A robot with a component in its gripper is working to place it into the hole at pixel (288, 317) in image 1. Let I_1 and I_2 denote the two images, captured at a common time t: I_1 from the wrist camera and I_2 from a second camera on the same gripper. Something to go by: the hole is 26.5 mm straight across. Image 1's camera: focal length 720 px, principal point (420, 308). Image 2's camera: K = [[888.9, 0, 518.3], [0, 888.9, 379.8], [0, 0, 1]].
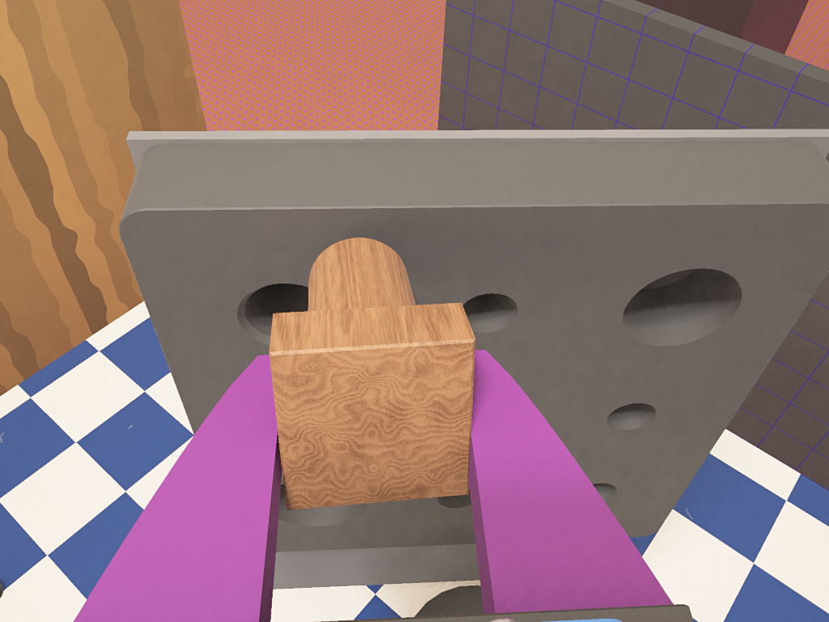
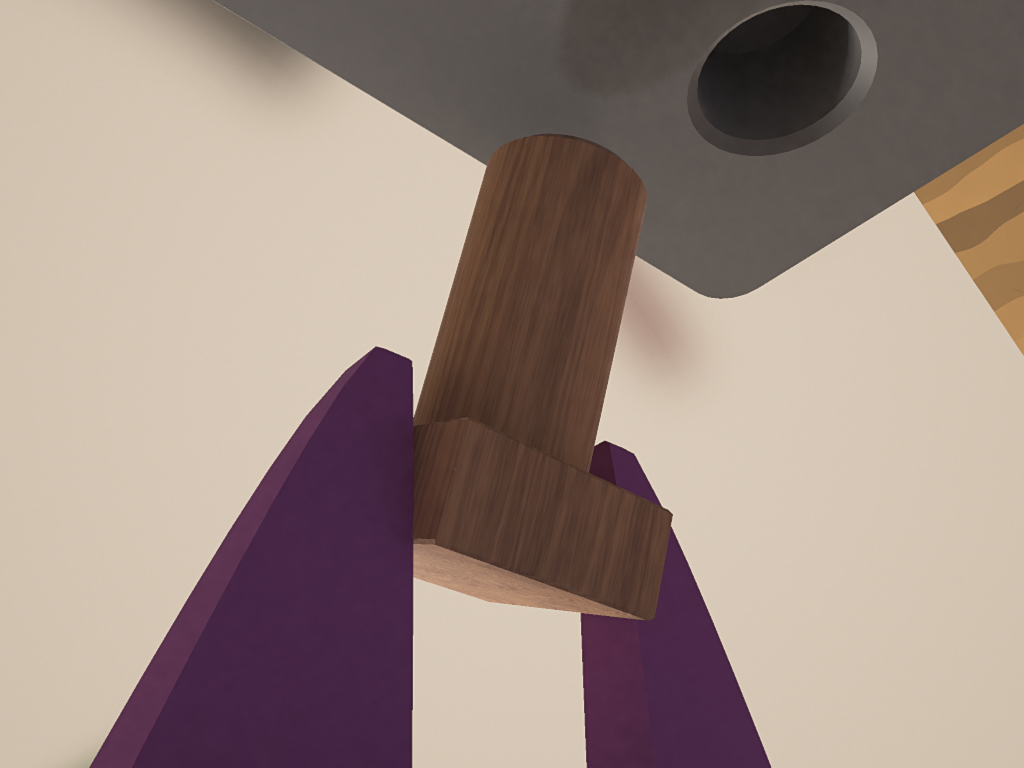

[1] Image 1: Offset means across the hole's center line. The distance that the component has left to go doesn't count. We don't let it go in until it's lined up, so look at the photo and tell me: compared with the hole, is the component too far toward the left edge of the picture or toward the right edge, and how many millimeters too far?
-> Toward the right edge, 19.4 mm

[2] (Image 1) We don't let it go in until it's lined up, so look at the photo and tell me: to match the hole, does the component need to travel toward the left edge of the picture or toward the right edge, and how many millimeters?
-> Toward the left edge, 19.4 mm

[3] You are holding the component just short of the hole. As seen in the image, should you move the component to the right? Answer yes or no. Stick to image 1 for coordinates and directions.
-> No

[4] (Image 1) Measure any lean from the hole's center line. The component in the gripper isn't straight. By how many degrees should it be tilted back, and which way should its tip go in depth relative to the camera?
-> 21°, tip toward the camera

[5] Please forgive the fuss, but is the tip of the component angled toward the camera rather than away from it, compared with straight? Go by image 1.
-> No

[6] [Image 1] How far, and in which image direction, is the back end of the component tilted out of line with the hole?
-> 2° to the right

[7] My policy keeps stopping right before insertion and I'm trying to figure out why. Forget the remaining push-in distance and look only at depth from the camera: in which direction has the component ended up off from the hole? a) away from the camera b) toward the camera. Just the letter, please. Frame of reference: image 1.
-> b

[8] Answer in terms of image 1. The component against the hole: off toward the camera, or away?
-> toward the camera
